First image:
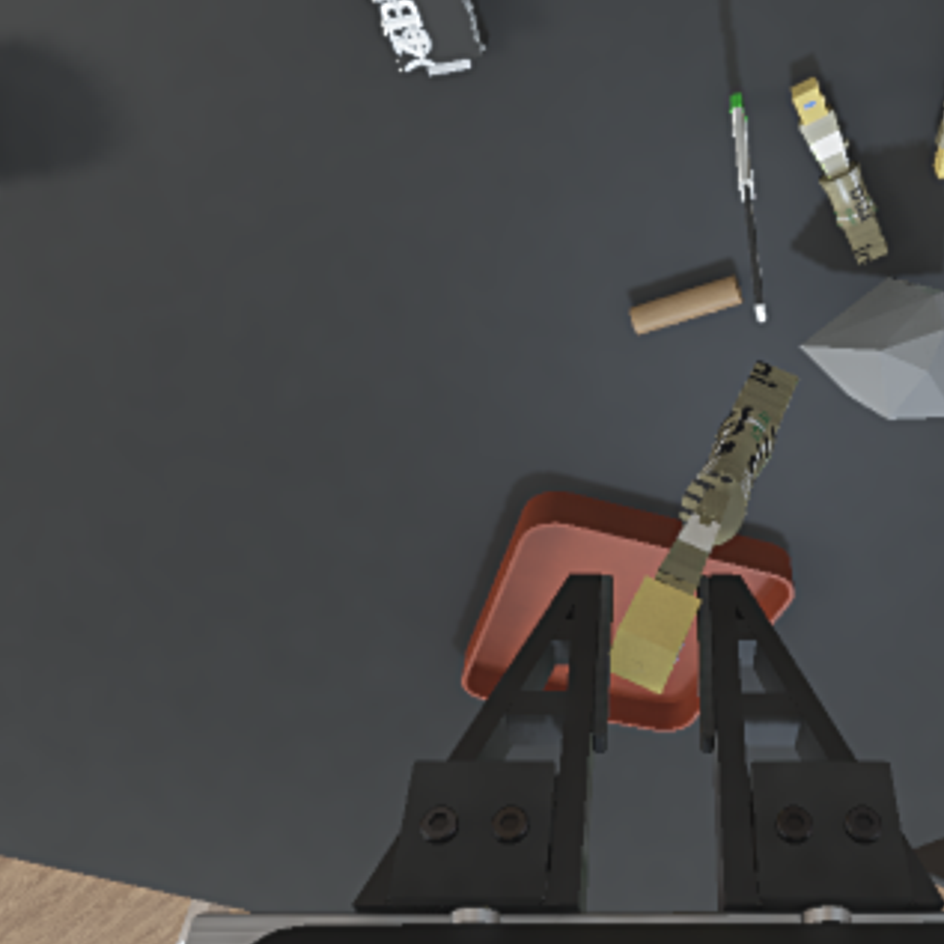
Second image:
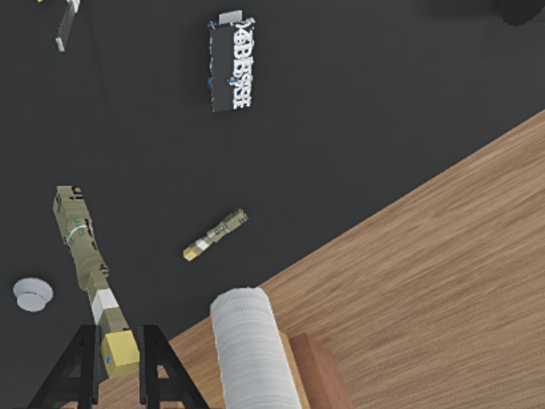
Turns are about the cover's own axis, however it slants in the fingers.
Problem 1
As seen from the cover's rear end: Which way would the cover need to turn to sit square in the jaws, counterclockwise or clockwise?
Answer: Counterclockwise

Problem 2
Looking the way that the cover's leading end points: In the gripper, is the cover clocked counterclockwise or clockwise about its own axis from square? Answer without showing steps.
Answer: Clockwise

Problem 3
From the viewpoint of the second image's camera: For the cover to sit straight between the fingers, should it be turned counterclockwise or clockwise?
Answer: Counterclockwise

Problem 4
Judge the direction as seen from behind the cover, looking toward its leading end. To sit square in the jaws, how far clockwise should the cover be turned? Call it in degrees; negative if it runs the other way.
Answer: -15
